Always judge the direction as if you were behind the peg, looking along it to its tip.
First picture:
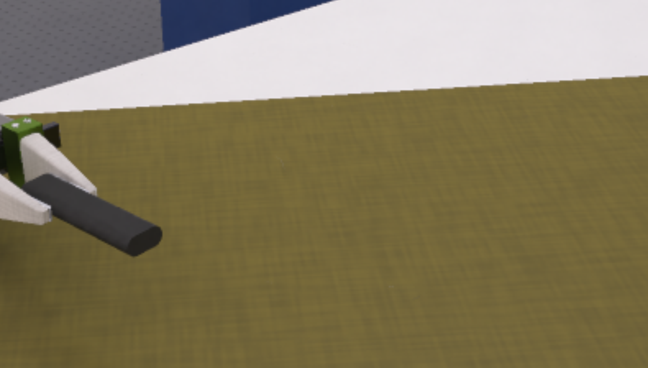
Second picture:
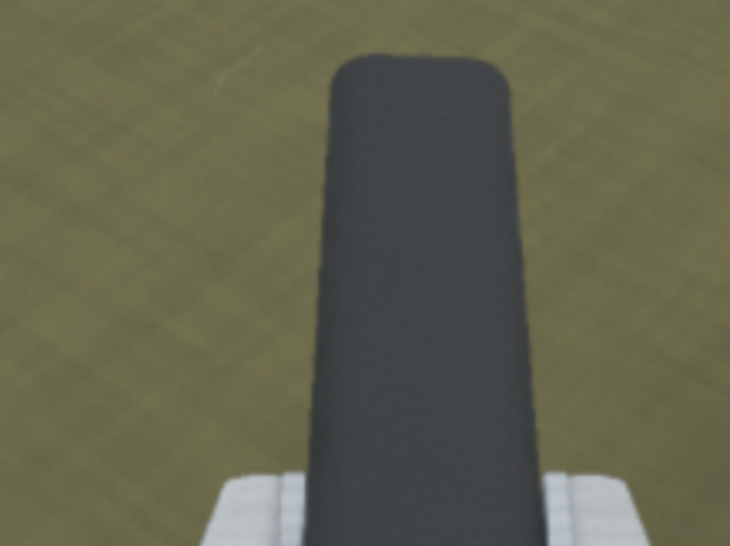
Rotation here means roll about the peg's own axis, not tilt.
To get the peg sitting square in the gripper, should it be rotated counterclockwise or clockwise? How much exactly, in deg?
counterclockwise, 3°
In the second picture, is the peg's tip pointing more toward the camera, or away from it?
away
